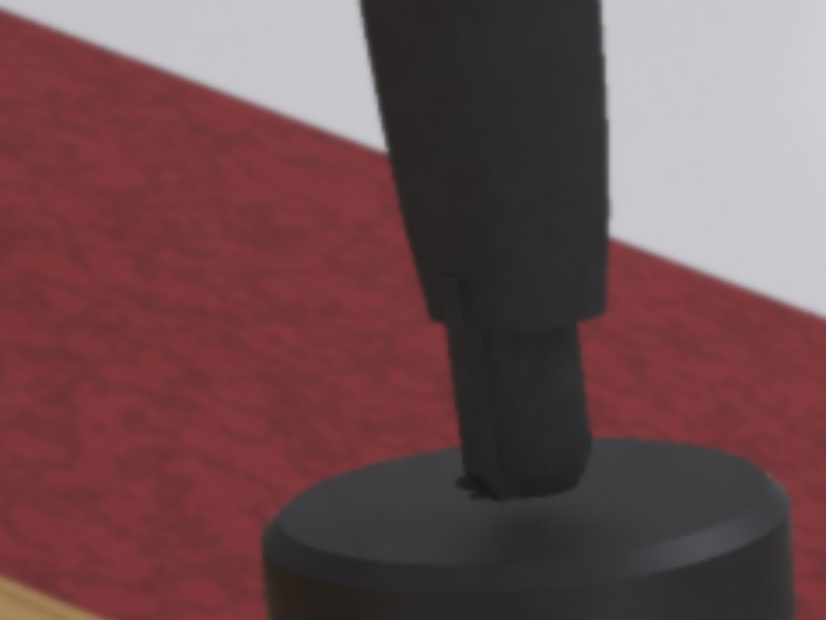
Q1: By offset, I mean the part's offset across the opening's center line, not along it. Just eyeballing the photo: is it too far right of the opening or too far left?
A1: It's too far right.
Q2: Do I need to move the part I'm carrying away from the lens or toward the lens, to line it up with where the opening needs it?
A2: I need to move it away from the lens.
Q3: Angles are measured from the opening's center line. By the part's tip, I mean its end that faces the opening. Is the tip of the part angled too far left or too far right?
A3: Too far right
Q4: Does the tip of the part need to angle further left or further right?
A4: Further left
